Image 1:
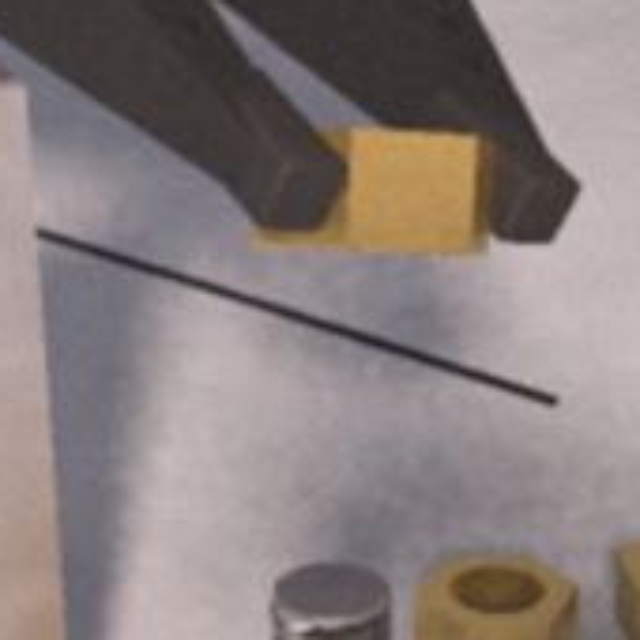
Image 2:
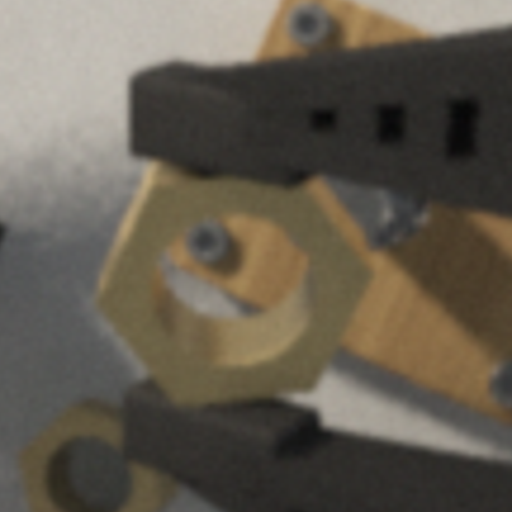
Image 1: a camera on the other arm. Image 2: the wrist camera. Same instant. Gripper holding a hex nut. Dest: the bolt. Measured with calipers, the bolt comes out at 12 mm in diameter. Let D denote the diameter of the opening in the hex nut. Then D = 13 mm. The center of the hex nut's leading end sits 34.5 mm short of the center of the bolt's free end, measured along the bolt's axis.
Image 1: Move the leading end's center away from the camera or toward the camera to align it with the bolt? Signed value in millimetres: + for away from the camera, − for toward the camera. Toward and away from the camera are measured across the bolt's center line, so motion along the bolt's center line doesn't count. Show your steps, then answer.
Leading end at (371, 252), bolt at (331, 589)
Gap along the axis ≈ 34.5 mm
Pushed straight on, it lands at (372, 590)
Its miss has a component of 0.3 px toward the camera
Scale that way ≈ 5.18 px/mm
Offset = 0.3 / 5.18 = 0.1 mm
Answer: 0.1

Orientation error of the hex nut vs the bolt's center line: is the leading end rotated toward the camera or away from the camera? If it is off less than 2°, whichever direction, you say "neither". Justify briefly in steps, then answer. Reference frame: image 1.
If it were straight, the hex nut would be seen about 69° from end-on
It's seen about 90° from end-on
Its back end leans 90 - 69 = 21° away from the camera, so its leading end points toward the camera
Answer: toward

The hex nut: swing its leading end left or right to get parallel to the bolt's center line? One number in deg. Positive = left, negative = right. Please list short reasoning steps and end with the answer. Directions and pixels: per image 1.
Leading end at (371, 252)
10 mm back along its center line: (378, 138)
If it were straight, that would be at (371, 144)
The difference has a component of 7.4 px right
At about 11.47 px/mm, that's 7.4 / 11.47 = 0.6 mm
Its back end leans asin(0.6 / 10) = 3° that way, so its leading end points left
Answer: -3

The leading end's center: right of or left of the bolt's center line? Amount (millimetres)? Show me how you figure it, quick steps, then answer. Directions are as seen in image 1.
Leading end at (371, 252), bolt at (331, 589)
Gap along the axis ≈ 34.5 mm
Pushed straight on, it lands at (372, 590)
Its miss has a component of 41.8 px right
Scale that way ≈ 10.49 px/mm
Offset = 41.8 / 10.49 = 4.0 mm
Answer: right, 4.0 mm
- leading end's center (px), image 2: (234, 249)
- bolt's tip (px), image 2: (333, 207)
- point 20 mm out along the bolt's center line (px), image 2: (297, 212)
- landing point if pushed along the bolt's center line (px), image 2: (307, 234)

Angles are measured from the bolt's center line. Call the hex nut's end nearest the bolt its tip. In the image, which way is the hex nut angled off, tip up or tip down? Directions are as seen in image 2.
Tip up

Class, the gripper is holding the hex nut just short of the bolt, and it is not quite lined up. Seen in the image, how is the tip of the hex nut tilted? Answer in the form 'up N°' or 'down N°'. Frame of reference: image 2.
up 17°

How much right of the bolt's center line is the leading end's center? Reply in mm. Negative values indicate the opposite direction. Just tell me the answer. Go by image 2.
-2.8

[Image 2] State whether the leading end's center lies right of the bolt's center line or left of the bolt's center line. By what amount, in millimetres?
left, 2.8 mm
